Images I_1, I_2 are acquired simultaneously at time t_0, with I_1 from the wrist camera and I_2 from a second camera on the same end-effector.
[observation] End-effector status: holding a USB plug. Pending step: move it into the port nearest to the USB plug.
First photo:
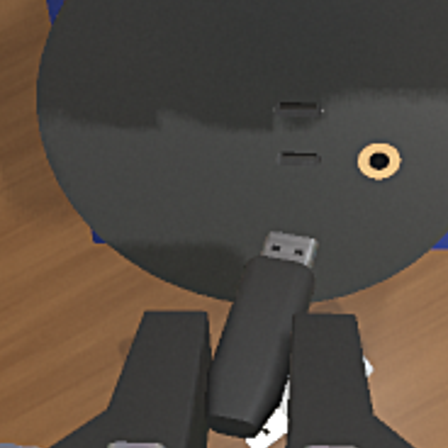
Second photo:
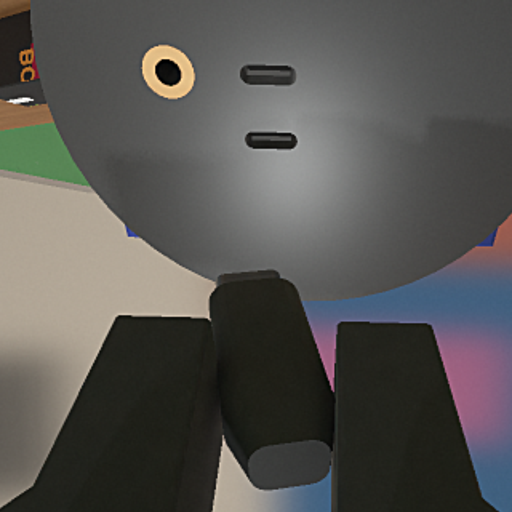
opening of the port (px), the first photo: [298, 110]
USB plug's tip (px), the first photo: [292, 239]
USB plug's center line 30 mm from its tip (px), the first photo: [239, 402]
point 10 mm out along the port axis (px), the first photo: [296, 139]
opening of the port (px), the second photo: [271, 140]
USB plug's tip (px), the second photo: [247, 279]
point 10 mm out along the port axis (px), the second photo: [266, 173]
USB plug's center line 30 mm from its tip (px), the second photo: [283, 435]
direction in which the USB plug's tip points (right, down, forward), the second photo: [-0.20, -0.60, 0.78]
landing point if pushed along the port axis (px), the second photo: [268, 135]
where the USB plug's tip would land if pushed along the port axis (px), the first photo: [300, 114]

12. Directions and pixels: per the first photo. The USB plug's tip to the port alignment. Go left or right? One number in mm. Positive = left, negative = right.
0.4

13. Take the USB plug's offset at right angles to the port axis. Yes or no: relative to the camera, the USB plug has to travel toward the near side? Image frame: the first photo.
Yes

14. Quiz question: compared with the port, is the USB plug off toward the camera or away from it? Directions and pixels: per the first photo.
Away from it

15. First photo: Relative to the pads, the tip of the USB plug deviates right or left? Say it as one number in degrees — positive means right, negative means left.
12

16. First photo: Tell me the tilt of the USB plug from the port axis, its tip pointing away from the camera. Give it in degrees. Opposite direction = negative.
-13

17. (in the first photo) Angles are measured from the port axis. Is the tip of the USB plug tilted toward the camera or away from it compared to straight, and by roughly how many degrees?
Toward the camera, 13°

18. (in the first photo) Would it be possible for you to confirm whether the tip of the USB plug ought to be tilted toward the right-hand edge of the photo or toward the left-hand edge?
It ought to be tilted toward the left-hand edge.

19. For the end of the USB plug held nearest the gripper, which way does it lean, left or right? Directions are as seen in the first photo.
left
